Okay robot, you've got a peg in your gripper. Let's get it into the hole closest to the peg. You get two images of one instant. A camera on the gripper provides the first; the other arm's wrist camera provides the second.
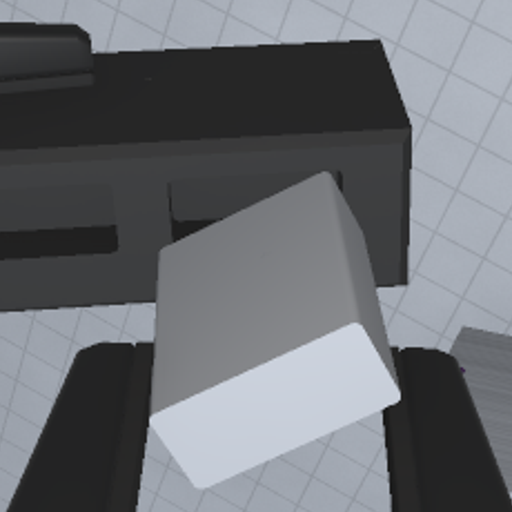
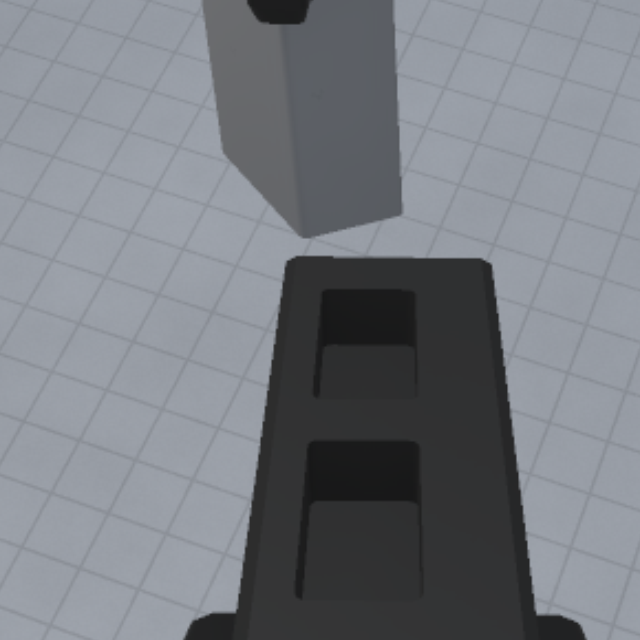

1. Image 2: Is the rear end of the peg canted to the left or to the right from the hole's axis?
Left

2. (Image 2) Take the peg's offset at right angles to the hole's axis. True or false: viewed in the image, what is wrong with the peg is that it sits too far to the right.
False

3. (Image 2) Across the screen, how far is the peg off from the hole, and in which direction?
5.5 mm to the left

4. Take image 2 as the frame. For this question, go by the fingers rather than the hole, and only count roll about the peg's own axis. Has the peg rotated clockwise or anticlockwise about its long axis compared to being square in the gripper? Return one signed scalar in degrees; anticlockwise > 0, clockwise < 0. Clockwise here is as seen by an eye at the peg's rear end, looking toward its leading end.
28.2

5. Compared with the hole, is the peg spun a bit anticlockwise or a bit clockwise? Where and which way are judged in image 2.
anticlockwise

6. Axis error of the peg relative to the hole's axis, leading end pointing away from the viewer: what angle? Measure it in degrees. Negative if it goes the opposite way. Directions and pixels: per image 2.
0.8

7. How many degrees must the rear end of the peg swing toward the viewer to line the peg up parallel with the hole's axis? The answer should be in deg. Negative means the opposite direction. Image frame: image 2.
-0.8
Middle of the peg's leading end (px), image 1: (261, 244)
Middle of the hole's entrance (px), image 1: (256, 209)
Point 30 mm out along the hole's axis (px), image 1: (272, 349)
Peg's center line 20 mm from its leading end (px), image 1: (270, 340)
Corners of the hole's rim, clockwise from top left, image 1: (167, 179), (342, 169), (342, 238), (173, 249)
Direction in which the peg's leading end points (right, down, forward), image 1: [-0.09, -0.48, 0.87]
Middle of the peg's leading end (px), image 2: (308, 180)
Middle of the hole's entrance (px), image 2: (367, 340)
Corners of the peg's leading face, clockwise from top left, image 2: (220, 150), (313, 129), (405, 214), (302, 239)
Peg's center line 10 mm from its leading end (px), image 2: (298, 74)
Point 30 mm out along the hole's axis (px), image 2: (365, 43)
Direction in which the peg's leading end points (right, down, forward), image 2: [0.03, 0.76, 0.65]
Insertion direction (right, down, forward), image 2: [-0.02, 0.77, 0.64]
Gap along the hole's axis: 17.3 mm
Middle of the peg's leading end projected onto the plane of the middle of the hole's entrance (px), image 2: (314, 341)
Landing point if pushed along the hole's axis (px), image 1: (253, 172)
